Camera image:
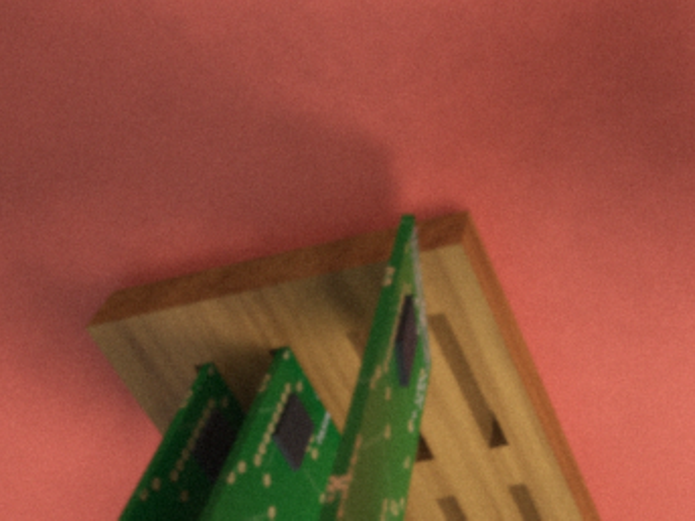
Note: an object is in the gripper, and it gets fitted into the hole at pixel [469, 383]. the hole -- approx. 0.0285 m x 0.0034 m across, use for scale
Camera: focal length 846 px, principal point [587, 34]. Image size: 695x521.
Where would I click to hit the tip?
[417, 291]
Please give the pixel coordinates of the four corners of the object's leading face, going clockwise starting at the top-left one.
[402, 213], [414, 213], [432, 362], [420, 363]
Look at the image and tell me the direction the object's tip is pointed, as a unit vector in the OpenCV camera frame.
[-0.02, -0.44, 0.90]
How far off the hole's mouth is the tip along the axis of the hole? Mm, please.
4.1 mm
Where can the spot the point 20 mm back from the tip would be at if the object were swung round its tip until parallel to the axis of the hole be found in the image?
[382, 414]
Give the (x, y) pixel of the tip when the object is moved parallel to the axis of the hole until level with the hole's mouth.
[423, 271]
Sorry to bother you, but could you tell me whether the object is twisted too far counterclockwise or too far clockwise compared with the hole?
Clockwise
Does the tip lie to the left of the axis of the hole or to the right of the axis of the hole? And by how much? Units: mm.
10.0 mm left
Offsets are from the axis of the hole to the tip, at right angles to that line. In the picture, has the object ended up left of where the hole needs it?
Yes
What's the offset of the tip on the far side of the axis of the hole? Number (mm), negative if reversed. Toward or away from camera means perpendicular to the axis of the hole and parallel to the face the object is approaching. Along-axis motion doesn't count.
-19.6
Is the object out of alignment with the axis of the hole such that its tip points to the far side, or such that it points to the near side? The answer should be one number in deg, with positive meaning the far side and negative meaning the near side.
-0.5
